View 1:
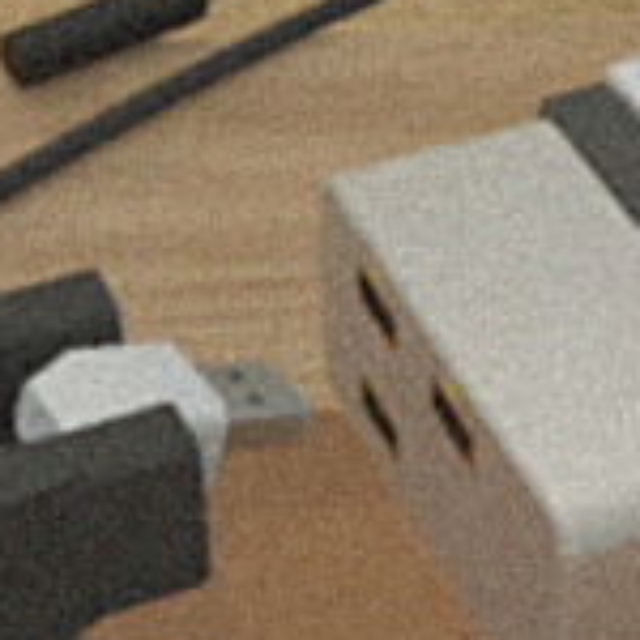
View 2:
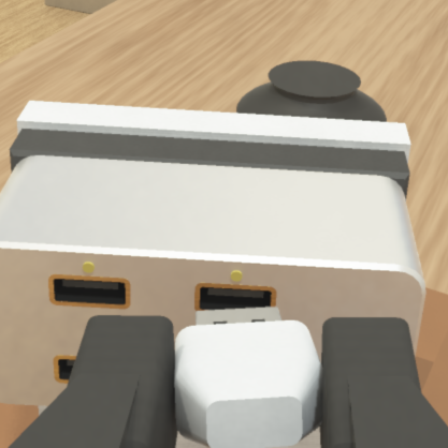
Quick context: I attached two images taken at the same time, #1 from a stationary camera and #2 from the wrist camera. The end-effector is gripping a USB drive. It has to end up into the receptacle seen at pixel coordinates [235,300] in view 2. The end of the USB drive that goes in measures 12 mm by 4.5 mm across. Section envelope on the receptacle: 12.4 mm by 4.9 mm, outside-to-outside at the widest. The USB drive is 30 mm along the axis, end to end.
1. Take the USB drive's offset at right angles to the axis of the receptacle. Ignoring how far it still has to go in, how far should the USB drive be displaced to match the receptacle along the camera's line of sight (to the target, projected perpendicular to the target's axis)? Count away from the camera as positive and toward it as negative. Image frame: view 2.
+11.9 mm
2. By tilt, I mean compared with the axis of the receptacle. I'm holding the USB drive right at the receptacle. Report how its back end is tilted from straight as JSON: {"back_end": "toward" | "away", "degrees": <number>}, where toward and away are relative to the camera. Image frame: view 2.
{"back_end": "toward", "degrees": 17}
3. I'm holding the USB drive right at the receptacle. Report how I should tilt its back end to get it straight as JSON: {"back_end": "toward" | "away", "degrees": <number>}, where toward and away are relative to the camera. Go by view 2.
{"back_end": "away", "degrees": 17}
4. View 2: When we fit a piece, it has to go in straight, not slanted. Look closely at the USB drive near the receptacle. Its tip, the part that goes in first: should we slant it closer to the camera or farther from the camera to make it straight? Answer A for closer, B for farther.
A
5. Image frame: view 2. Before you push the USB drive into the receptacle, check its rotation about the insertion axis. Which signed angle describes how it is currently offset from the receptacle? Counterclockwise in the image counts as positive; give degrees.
+4°
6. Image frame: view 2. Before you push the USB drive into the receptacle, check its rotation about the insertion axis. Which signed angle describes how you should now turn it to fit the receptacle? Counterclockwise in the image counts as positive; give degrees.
-4°
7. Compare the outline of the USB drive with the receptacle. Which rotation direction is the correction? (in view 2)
Clockwise
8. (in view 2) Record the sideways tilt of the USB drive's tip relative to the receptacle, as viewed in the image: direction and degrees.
Left, 5°
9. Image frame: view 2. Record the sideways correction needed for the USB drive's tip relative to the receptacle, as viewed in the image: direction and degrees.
Right, 5°
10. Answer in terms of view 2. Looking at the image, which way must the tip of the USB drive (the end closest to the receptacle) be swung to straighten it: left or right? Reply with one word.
right
